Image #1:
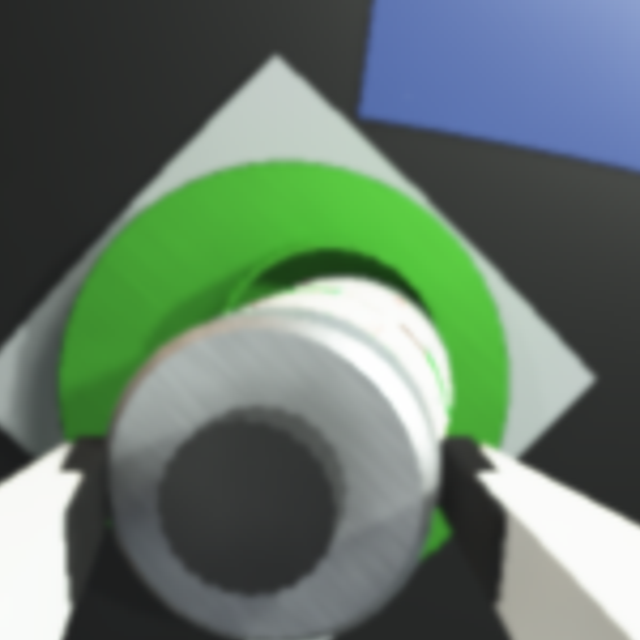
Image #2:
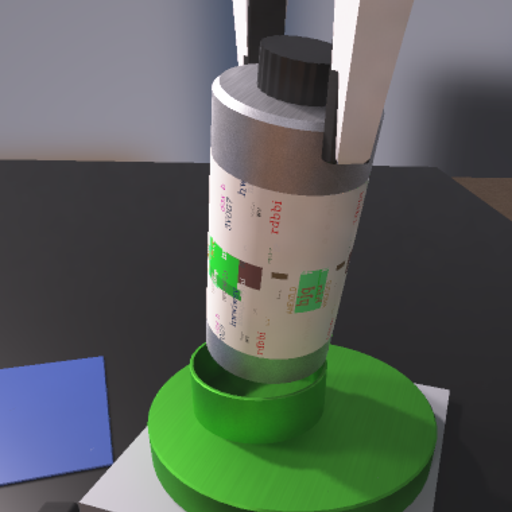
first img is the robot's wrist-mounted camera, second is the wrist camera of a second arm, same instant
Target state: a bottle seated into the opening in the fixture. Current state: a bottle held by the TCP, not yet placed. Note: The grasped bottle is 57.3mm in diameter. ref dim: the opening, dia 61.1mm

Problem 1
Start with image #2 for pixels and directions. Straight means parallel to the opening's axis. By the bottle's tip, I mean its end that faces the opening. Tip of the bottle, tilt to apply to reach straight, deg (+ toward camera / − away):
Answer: 12°
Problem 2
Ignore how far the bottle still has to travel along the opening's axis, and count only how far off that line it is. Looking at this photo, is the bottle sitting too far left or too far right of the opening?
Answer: It's sitting too far right.
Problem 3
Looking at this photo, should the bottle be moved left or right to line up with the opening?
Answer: It should be moved left.
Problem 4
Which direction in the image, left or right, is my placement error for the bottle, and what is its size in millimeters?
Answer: Right, 4.0 mm
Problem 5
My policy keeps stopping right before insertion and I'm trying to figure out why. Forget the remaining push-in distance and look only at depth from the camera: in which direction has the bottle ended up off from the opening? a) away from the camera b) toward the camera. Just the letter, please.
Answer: a
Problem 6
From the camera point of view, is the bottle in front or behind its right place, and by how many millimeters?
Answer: Behind, 5.5 mm
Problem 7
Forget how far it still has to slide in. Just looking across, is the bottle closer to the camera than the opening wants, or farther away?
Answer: farther away
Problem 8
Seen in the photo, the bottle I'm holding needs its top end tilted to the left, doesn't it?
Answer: Yes
